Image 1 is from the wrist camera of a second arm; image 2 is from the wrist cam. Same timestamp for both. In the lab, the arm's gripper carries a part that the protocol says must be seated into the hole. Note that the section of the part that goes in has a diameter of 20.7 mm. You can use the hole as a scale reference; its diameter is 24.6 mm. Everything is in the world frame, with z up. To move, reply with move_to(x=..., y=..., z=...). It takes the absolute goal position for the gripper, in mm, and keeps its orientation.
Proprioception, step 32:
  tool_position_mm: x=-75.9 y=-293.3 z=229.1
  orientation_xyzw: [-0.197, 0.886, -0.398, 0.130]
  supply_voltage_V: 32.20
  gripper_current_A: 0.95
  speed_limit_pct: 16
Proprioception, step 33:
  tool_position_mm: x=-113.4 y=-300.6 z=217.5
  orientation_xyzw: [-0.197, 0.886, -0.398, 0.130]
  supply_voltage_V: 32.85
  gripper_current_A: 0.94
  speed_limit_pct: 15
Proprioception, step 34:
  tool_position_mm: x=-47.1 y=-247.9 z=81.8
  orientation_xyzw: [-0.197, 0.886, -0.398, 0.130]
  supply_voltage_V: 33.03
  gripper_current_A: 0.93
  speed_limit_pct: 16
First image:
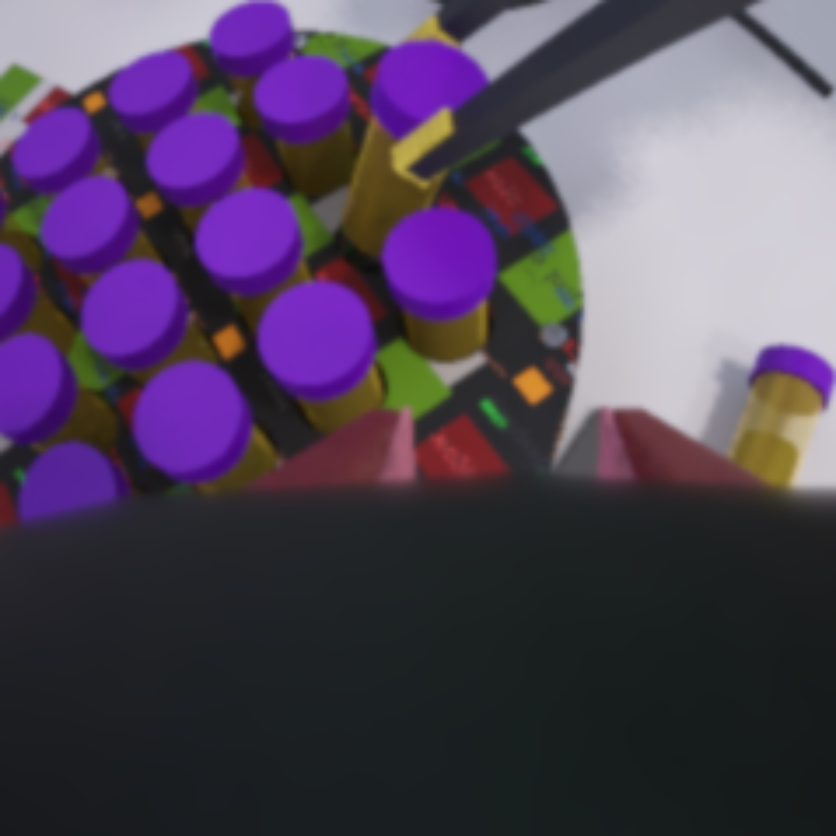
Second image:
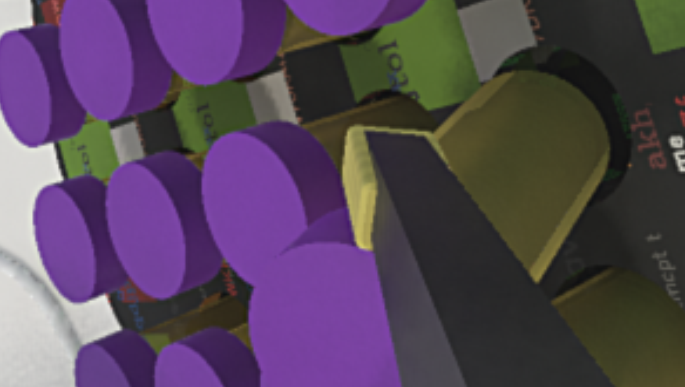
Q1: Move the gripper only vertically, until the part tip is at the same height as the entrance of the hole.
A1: move_to(x=-47.1, y=-247.9, z=76.6)
